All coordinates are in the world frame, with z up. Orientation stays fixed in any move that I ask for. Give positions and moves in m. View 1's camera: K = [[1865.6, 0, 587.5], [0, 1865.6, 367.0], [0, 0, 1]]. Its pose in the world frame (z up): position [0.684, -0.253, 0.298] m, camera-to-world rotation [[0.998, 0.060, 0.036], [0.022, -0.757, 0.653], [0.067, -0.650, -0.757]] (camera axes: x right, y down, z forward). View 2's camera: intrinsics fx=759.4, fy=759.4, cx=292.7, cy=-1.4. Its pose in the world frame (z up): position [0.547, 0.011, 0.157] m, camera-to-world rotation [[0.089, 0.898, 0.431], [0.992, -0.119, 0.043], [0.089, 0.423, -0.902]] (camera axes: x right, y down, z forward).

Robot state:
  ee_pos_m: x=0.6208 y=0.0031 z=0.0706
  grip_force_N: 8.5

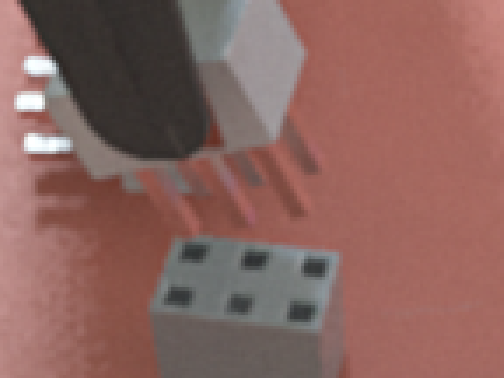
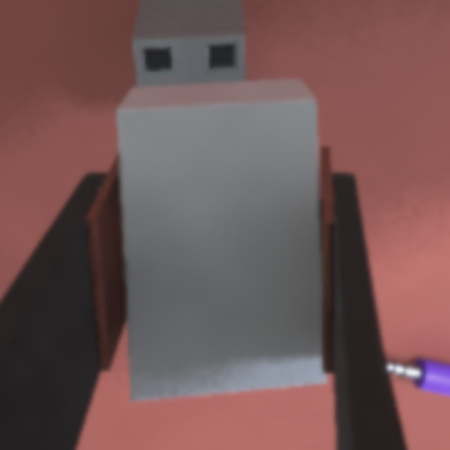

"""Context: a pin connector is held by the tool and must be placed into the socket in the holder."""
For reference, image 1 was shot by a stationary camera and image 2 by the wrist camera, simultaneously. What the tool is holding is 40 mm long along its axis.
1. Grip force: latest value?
8.5 N
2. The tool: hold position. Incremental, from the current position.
x=0.0000 y=0.0000 z=0.0000
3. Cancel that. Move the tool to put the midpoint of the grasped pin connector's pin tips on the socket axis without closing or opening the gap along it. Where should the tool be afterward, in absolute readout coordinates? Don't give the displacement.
x=0.6190 y=-0.0021 z=0.0706
